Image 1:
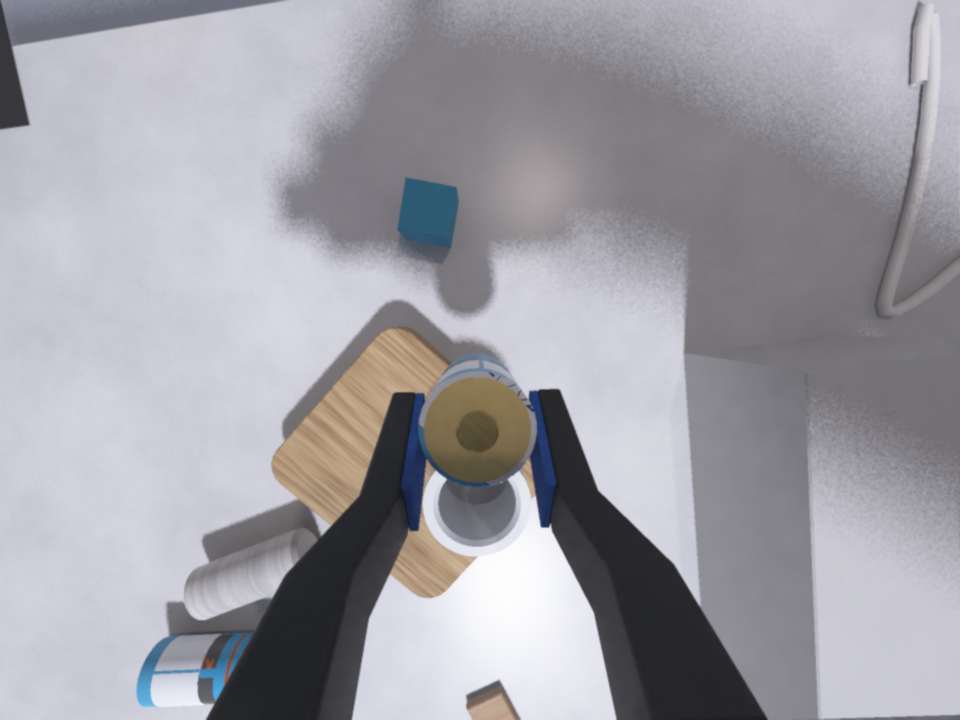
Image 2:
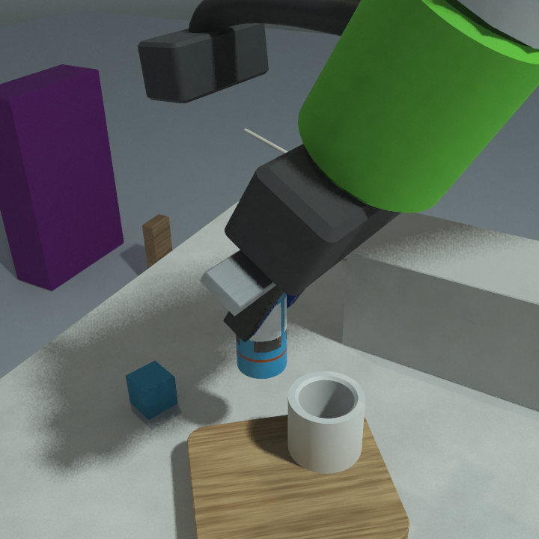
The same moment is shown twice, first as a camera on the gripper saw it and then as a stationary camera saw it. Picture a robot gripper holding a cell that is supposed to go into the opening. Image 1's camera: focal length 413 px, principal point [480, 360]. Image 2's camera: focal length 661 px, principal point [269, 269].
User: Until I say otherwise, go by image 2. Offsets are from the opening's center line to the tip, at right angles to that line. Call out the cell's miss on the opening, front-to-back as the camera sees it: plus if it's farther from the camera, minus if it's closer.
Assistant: +23.6 mm
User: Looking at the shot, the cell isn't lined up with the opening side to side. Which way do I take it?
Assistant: Right
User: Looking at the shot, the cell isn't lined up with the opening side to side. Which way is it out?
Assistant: Left
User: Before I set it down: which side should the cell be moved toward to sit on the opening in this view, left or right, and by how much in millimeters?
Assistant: Right, 32.6 millimeters
